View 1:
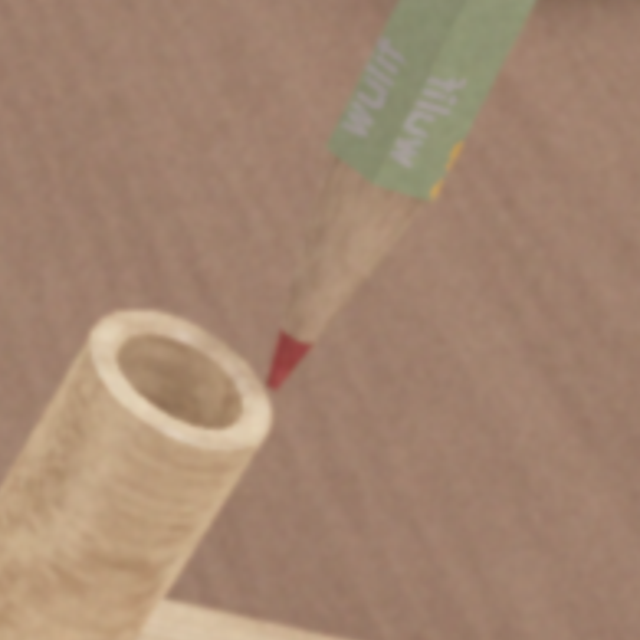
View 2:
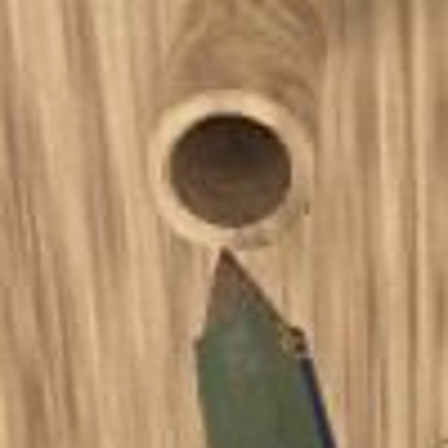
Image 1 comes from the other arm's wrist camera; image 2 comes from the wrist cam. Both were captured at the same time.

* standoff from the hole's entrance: 2 mm
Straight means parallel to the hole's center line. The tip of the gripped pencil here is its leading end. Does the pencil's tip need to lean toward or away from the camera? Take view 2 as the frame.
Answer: It needs to lean toward the camera.
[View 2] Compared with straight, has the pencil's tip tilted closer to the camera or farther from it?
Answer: Farther from the camera.
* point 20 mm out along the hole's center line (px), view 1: (306, 175)
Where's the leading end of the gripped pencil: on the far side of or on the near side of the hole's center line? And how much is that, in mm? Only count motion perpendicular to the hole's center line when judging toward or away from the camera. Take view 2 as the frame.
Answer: 7 mm to the far side
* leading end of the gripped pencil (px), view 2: (224, 252)
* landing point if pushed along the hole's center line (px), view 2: (225, 244)
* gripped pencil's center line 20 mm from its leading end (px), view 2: (250, 364)
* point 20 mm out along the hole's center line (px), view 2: (214, 281)
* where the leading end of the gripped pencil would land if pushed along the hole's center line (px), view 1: (261, 402)
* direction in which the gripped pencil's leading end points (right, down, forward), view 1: [-0.42, 0.85, 0.32]
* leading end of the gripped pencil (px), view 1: (271, 386)
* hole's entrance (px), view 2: (229, 174)
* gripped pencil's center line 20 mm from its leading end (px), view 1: (385, 163)
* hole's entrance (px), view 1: (183, 375)
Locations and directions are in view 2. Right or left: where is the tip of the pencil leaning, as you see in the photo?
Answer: left
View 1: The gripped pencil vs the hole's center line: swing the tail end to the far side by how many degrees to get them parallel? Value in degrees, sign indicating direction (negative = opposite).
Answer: -8
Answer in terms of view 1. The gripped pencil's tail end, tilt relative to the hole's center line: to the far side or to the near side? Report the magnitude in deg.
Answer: 8° to the far side
